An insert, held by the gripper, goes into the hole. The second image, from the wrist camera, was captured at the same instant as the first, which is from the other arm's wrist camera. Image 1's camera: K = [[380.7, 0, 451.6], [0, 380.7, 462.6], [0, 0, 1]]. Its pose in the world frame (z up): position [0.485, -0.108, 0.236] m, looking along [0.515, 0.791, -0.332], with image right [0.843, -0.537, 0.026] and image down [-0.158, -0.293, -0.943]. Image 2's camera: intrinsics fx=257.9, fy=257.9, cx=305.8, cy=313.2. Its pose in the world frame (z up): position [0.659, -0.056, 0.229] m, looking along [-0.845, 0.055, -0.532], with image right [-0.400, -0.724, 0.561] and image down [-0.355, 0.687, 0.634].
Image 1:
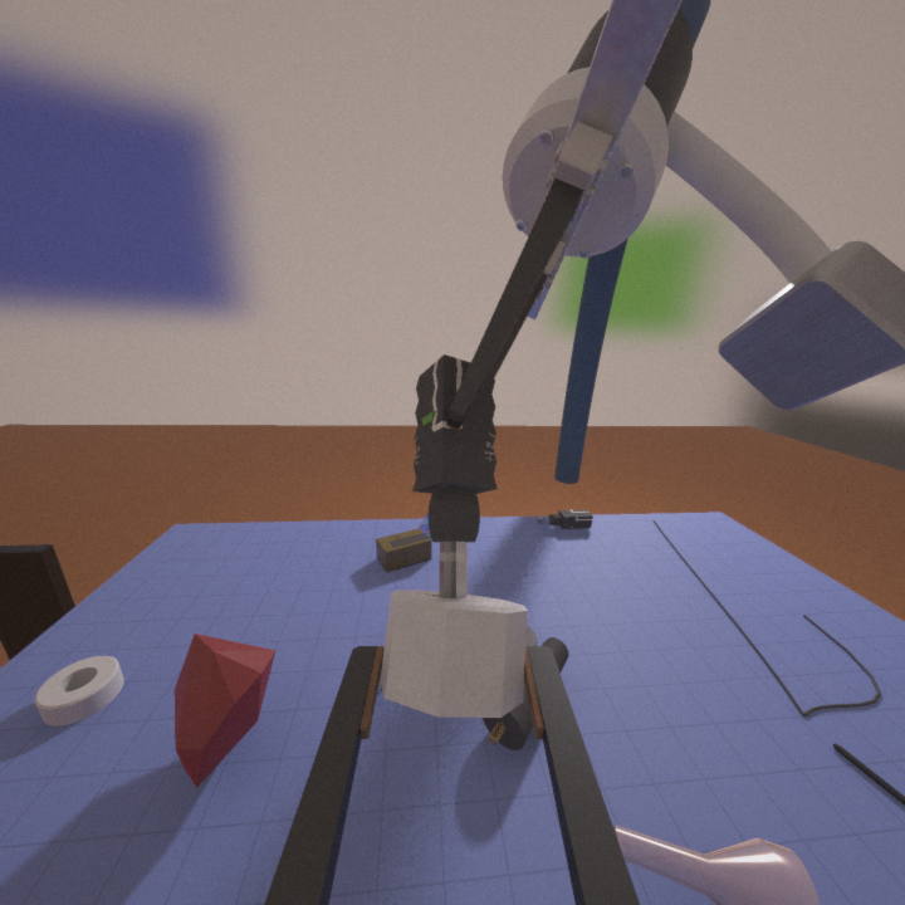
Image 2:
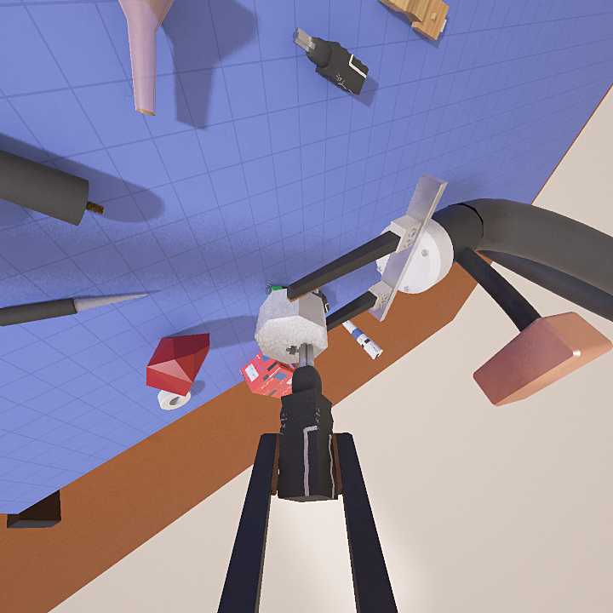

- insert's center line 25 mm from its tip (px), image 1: [453, 506]
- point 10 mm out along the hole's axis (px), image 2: [292, 365]
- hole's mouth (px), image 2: [293, 350]

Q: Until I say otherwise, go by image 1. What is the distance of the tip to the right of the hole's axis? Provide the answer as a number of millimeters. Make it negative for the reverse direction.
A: 4.2

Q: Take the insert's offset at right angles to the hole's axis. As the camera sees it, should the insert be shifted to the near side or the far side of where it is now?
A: the far side

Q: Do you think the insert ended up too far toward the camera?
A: Yes

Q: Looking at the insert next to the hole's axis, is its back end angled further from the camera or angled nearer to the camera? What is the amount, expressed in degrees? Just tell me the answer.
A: 1° nearer

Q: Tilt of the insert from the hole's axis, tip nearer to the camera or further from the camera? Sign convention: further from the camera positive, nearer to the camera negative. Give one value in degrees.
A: 1
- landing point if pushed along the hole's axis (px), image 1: [453, 599]

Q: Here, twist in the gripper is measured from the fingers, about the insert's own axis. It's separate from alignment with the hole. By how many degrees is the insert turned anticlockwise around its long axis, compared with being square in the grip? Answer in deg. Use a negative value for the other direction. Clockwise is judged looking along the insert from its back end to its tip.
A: 27
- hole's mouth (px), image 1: [438, 595]
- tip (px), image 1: [453, 597]
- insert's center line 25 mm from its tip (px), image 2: [306, 390]
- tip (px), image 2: [306, 346]
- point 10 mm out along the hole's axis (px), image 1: [442, 560]
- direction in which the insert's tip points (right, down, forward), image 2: [-0.02, -0.75, 0.66]
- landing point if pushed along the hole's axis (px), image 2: [306, 345]
